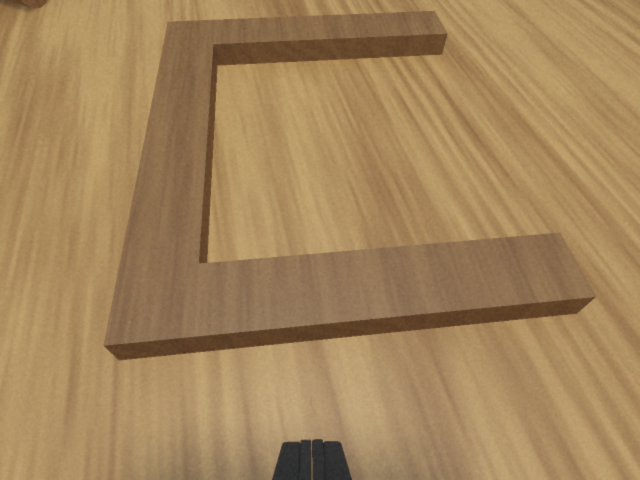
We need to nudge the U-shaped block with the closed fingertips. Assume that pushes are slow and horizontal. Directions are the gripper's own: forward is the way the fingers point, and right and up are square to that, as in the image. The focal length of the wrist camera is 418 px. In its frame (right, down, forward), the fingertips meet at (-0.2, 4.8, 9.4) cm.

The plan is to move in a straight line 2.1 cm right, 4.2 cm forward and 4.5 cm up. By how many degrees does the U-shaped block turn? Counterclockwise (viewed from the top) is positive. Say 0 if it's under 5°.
9

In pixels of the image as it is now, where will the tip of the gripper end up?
(379, 233)

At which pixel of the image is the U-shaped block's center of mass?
(280, 135)
